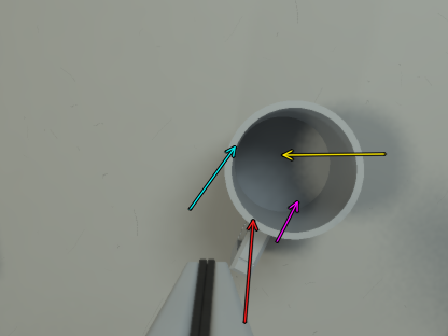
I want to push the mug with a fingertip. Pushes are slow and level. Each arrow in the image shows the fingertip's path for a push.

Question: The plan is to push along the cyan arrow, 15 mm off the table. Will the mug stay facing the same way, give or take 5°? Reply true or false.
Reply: false
